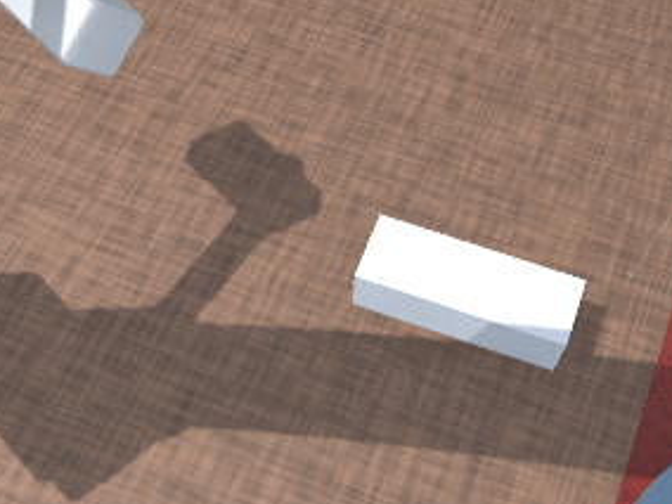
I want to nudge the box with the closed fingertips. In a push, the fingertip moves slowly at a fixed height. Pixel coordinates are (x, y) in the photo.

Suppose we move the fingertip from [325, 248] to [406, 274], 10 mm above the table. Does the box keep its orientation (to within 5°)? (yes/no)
yes
